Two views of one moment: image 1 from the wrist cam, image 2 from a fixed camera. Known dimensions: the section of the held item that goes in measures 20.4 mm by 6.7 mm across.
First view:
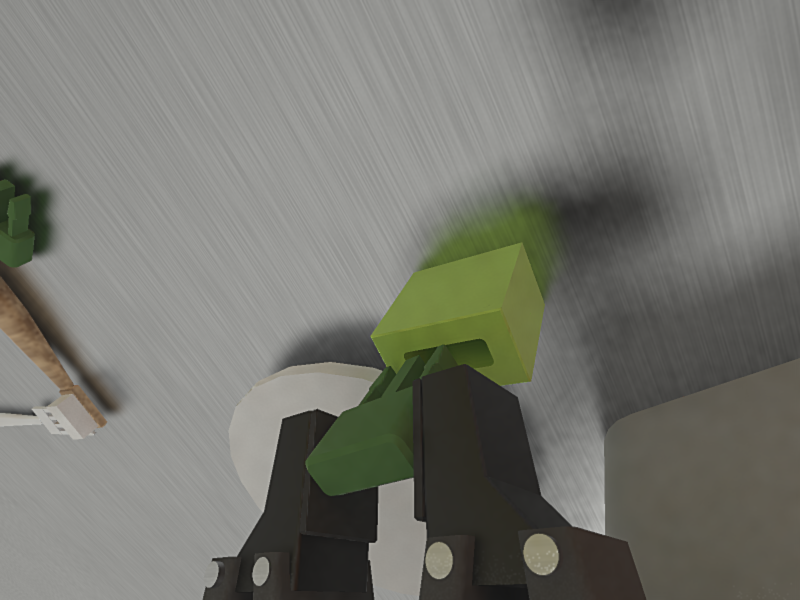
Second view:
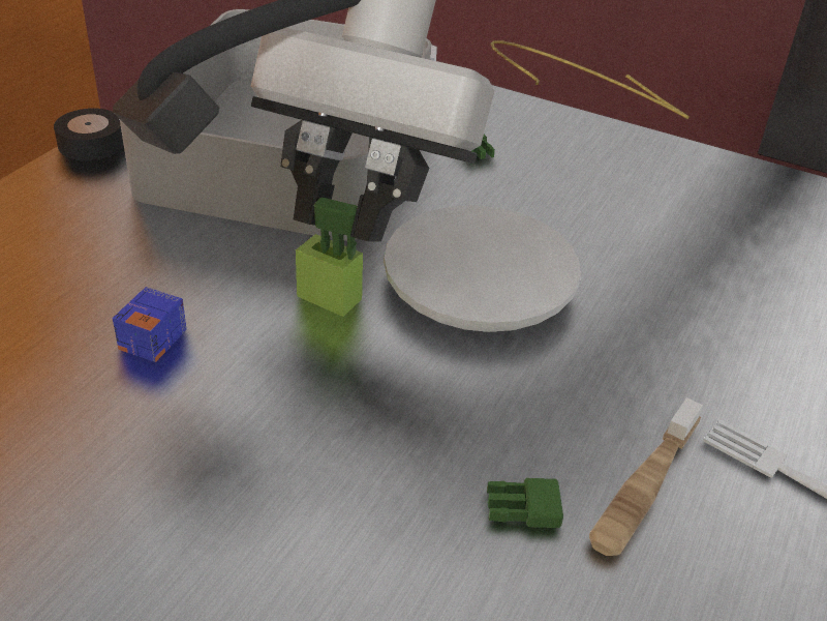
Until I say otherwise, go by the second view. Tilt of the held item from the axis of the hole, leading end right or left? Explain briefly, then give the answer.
Leading end at x=338, y=252
30 mm back along its center line: x=336, y=211
If it were straight, that would be at x=338, y=209
The difference has a component of 2.5 px left
At about 1.8 px/mm, that's 2.5 / 1.8 = 1.4 mm
Its tail end leans asin(1.4 / 30) = 3° that way, so its leading end points right
Answer: right
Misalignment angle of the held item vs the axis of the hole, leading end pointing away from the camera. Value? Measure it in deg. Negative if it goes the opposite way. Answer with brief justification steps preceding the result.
If it were straight, the held item would be seen about 54° from end-on
It's seen about 50° from end-on
Its tail end leans 54 - 50 = 4° closer to the camera, so its leading end points farther from the camera
Answer: 4
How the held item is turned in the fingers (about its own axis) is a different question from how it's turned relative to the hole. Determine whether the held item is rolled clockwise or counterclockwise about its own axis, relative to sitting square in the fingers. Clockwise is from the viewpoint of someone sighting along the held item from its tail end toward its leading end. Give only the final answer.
counterclockwise
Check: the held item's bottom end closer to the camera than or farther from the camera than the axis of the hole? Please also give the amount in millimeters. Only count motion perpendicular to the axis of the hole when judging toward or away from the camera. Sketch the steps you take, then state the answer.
The second view: leading end at x=338, y=252, hole at x=329, y=251
The first view: leading end at x=420, y=367, hole at x=447, y=359
Let g be the gap along the axis, d the offset away from the second view's camera, and s the offset to the right in the second view
s ≈ 5.6 mm
In the second view it looks -1.0 mm out along the axis: 0.81 g + 0.58 d = -1.0
In the first view it looks -5.0 mm across the axis (right is positive): 0.97 d - 0.25 s = -5.0
Solving: g = 1.4 mm, d = -3.7 mm
Answer: closer, 3.7 mm
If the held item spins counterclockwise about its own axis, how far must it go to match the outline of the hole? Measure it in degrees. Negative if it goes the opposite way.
-11
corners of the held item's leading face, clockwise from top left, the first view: x=384, y=368, x=444, y=343, x=459, y=367, x=398, y=389
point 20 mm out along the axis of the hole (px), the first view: x=422, y=418
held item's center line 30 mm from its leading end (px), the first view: x=367, y=454
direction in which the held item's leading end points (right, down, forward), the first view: [0.36, -0.43, 0.83]
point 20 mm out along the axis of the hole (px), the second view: x=328, y=222
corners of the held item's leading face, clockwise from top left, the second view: x=326, y=245, x=355, y=252, x=351, y=260, x=322, y=252
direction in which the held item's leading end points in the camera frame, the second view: [-0.01, 0.73, 0.69]
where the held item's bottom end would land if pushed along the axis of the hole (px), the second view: x=338, y=254
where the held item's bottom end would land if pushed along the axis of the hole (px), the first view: x=422, y=364
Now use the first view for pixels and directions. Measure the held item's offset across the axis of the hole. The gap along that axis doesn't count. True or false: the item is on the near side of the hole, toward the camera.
False
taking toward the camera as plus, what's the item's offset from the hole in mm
-4.7 mm
